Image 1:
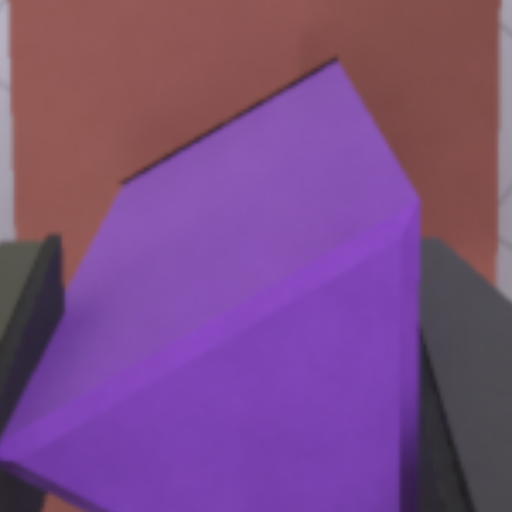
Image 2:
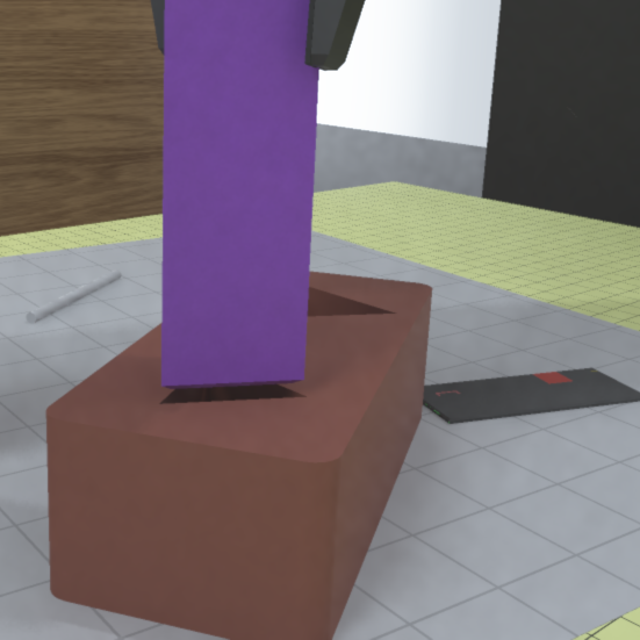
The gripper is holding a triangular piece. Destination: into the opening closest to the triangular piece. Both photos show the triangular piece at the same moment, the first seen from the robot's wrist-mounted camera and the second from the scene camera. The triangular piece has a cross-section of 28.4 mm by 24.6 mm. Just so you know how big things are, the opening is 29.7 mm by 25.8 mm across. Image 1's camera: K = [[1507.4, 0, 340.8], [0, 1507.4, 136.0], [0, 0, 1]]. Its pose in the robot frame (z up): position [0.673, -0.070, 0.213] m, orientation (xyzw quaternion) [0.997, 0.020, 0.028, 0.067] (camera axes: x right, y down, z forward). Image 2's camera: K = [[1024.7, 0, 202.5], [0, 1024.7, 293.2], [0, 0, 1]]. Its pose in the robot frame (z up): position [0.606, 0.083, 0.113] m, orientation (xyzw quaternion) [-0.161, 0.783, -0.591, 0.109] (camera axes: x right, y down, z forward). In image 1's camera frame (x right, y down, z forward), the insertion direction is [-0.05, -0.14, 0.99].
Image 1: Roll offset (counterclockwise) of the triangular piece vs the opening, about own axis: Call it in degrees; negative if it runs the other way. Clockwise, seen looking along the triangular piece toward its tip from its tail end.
0
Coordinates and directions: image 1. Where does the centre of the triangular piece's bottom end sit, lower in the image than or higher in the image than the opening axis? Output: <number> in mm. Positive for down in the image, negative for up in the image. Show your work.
Tip at [266, 183], opening at [265, 182]
Gap along the axis ≈ 2.5 mm
Pushed straight in, it lands at [266, 179]
Its miss has a component of 2.4 px up in the image
Scale that way ≈ 8.42 px/mm
Offset = 2.4 / 8.42 = 0.3 mm
=> -0.3
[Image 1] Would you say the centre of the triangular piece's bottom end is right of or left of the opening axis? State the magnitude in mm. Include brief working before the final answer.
Tip at [266, 183], opening at [265, 182]
Gap along the axis ≈ 2.5 mm
Pushed straight in, it lands at [266, 179]
Its miss has a component of 0.9 px right
Scale that way ≈ 8.55 px/mm
Offset = 0.9 / 8.55 = 0.1 mm
=> 0.1 mm right
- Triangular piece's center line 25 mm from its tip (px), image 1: [267, 224]
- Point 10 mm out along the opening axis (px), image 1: [265, 196]
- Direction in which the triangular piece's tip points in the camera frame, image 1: [-0.05, -0.13, 0.99]
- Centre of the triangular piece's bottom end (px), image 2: [225, 373]
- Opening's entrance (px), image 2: [225, 384]
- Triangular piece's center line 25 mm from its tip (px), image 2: [228, 253]
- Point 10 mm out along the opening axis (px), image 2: [227, 337]
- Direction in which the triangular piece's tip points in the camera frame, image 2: [-0.02, 0.96, 0.28]
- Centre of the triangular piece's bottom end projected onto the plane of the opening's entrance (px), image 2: [224, 385]
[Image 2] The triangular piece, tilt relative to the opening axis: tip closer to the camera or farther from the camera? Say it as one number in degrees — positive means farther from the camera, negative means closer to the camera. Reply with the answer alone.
0
